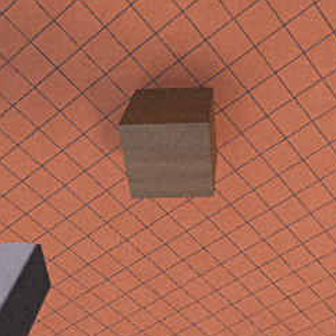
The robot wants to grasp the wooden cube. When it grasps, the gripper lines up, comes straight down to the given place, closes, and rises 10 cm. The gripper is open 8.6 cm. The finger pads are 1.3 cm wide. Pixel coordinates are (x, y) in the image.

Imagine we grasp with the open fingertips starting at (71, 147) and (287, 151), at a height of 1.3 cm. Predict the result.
It's held firmly, and lifts cleanly.
